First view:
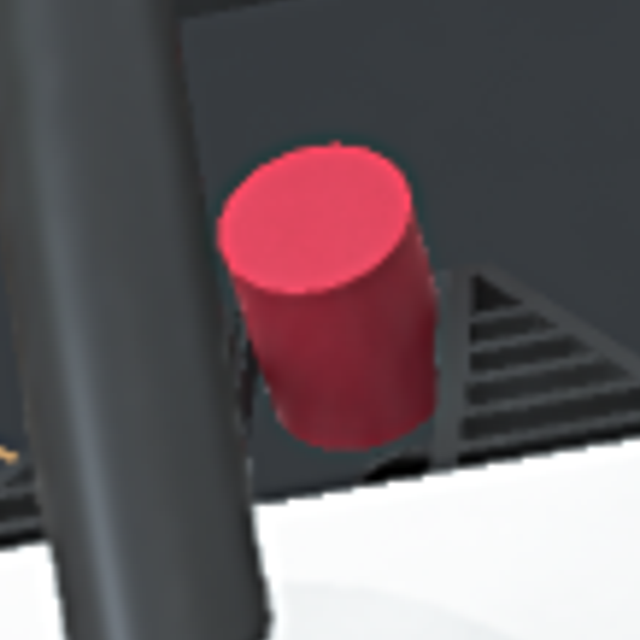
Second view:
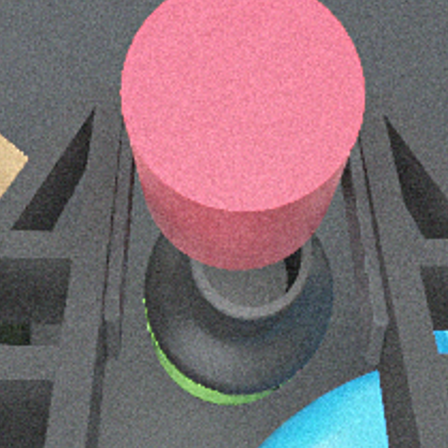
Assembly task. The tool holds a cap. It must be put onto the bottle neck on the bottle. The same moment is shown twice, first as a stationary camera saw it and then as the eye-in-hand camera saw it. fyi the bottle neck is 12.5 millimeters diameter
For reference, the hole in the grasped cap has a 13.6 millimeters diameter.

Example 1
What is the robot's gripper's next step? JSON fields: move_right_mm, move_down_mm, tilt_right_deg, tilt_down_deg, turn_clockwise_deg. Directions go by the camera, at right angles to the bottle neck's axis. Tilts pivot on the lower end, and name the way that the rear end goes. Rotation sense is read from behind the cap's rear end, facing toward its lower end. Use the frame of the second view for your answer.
{"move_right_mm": 1.9, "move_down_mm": 5.3, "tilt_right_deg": 2, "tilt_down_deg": 1, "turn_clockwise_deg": 0}
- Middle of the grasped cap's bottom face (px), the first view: [363, 377]
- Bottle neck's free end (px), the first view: [407, 496]
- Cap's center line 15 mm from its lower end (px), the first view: [332, 276]
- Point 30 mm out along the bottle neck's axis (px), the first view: [358, 297]
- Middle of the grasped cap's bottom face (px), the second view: [237, 168]
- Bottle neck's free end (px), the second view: [251, 252]
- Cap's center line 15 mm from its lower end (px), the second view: [240, 120]
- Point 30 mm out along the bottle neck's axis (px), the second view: [275, 182]
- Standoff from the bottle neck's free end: 12.3 mm
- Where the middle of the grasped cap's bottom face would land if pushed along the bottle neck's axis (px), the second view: [231, 198]
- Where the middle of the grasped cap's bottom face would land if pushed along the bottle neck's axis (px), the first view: [383, 457]
